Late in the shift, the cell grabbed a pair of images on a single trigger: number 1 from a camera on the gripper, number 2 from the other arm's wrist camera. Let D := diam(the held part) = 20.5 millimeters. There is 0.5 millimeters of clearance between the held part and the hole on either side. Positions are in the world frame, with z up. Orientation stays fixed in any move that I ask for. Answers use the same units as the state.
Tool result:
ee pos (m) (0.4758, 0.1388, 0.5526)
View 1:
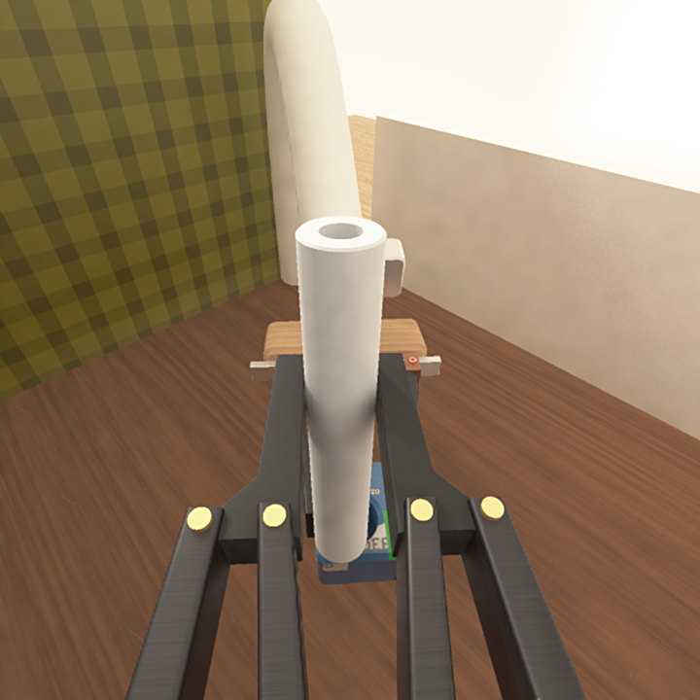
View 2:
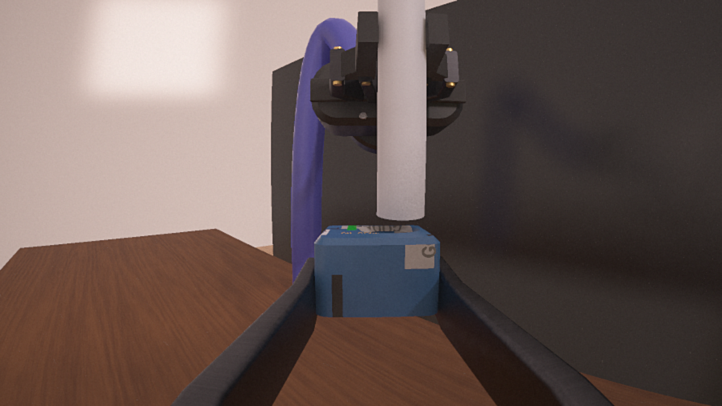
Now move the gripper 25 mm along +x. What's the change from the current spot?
(0.0250, 0.0000, 0.0000)
